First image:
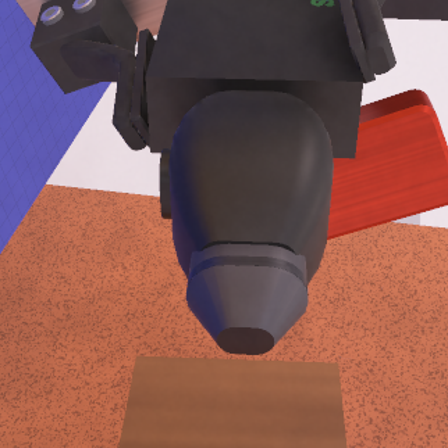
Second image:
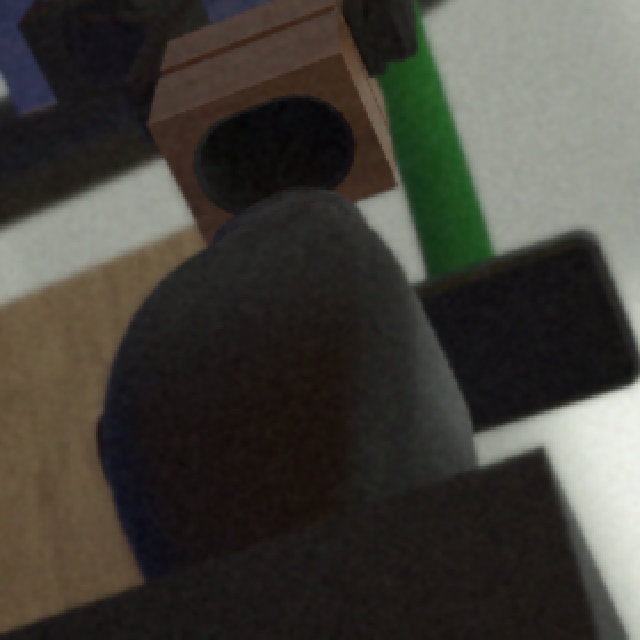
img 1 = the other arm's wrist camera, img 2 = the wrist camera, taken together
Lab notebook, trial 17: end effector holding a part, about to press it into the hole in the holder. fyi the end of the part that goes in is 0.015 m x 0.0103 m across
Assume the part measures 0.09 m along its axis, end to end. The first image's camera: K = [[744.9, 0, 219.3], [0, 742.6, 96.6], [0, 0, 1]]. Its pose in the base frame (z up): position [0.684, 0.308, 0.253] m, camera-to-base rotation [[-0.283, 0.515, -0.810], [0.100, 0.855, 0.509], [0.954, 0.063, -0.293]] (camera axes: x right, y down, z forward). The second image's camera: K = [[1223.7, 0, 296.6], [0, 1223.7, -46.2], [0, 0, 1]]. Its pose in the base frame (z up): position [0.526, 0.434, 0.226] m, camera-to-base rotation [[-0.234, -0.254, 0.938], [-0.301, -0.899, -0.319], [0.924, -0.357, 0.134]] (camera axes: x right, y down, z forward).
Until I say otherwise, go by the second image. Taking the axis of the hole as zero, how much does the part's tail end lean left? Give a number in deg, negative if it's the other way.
0
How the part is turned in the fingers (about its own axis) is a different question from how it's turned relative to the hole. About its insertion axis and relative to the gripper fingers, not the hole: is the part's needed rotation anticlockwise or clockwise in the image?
clockwise
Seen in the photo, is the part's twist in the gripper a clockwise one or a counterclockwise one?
It's a counterclockwise twist.
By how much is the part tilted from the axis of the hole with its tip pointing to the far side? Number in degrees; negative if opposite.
-1
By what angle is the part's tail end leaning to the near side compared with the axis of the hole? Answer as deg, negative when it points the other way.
-1
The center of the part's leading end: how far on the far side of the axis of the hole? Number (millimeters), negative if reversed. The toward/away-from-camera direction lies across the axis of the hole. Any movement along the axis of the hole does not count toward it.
1.7
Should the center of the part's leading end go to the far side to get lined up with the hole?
no
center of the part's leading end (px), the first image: (245, 341)
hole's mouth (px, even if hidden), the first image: (237, 410)
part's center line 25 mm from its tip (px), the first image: (250, 202)
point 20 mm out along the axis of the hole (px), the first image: (242, 279)
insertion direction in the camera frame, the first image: [-0.06, 0.50, -0.87]
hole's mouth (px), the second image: (274, 157)
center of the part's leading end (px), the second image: (288, 211)
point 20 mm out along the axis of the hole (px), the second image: (272, 267)
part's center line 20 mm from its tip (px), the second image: (291, 345)
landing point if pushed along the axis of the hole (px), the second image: (288, 171)
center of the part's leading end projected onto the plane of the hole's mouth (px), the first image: (243, 398)
